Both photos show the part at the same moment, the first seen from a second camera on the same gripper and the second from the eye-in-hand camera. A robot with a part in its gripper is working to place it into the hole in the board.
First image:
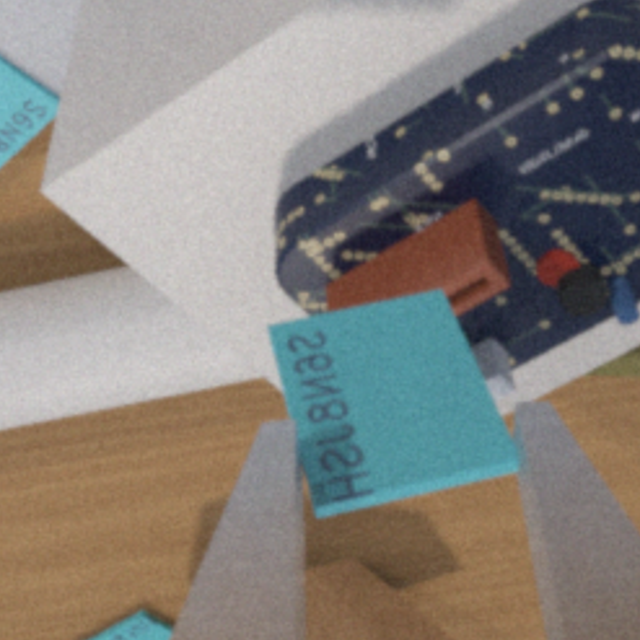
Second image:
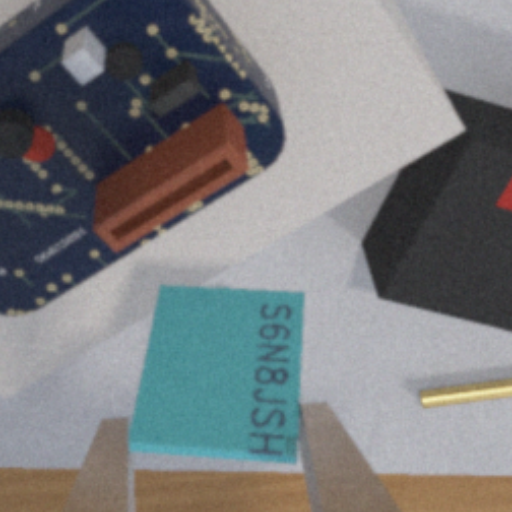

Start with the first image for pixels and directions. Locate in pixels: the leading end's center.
x=355, y=312

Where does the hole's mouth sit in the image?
x=419, y=319

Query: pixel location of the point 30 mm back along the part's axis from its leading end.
x=415, y=476

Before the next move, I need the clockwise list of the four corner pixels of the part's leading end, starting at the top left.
x=266, y=324, x=441, y=288, x=442, y=300, x=268, y=336

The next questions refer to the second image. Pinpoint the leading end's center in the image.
x=231, y=291

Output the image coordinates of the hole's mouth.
x=170, y=200

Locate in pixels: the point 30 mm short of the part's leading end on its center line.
x=212, y=442

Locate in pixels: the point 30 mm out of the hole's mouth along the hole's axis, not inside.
x=174, y=319

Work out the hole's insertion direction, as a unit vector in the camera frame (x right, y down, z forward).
[-0.02, -0.54, 0.84]

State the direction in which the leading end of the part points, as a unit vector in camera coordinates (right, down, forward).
[0.14, -0.62, 0.77]

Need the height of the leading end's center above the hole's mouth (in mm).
9.7 mm

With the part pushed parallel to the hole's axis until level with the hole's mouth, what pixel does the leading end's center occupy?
x=227, y=256

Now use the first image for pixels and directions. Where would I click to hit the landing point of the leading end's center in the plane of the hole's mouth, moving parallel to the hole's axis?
x=351, y=262

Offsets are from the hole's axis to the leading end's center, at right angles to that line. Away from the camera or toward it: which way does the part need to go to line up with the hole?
away

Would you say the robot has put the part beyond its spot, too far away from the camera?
No

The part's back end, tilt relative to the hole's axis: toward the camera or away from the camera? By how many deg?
toward, 5.1°

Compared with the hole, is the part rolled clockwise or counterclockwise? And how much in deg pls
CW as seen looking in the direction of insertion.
clockwise, 32.9°

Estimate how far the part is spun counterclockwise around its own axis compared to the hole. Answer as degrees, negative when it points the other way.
-32.9

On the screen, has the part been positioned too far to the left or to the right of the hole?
It has been positioned too far to the left.

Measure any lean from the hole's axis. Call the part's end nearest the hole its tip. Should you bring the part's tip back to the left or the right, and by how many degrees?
The right, 9.8°

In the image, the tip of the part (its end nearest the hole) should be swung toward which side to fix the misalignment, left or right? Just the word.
right
